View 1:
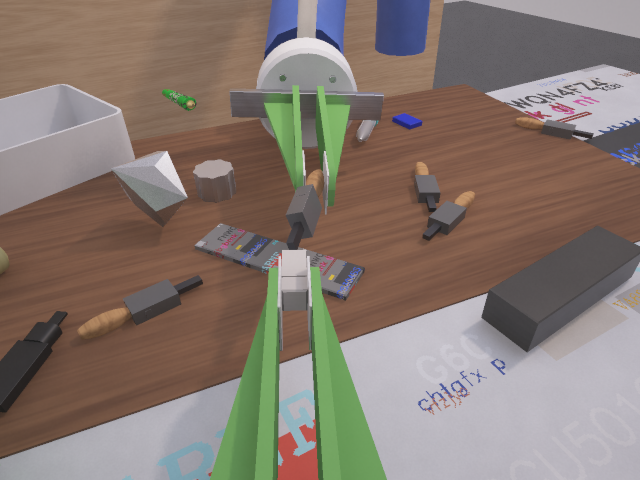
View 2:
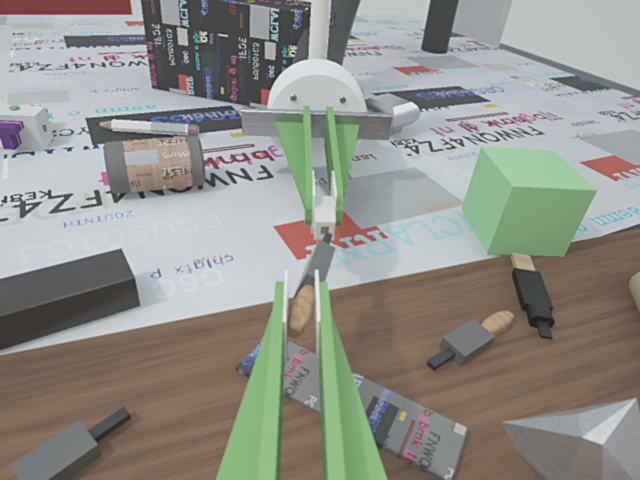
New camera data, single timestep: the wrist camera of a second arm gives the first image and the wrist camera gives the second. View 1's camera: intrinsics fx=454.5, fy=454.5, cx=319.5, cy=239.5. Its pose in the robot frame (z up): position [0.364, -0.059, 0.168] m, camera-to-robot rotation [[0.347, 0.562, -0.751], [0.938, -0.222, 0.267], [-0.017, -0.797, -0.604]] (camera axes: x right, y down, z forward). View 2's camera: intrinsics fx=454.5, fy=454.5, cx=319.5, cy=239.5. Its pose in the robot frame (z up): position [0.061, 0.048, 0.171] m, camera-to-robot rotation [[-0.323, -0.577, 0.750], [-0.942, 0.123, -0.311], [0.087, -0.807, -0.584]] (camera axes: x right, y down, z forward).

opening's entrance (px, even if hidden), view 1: [294, 259]
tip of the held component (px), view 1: [291, 246]
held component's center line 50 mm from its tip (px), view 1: [314, 185]
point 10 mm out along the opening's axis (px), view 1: [293, 244]
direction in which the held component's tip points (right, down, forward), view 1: [-0.18, 0.61, -0.77]
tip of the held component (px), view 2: [327, 236]
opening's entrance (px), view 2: [324, 231]
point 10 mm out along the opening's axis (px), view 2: [325, 243]
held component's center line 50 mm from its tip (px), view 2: [301, 309]
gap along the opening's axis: 7 mm
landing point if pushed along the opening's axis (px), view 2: [327, 228]
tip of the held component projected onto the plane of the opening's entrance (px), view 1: [291, 256]

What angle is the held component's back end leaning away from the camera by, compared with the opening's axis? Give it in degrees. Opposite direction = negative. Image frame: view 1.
-1

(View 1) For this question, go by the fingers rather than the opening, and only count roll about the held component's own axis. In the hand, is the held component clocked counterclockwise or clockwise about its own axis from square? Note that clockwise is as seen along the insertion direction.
clockwise

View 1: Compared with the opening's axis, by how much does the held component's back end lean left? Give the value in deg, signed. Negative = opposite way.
-14

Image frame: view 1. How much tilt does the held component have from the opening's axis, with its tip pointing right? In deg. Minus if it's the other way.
-14

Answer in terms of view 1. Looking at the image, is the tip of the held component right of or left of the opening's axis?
left

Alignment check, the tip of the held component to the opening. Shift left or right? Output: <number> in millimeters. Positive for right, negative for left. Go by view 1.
1

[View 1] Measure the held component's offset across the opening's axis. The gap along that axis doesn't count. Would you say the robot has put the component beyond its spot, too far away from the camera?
No

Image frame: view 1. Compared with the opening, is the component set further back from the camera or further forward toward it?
Further forward

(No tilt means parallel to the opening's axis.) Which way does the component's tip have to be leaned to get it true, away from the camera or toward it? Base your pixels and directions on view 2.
Toward
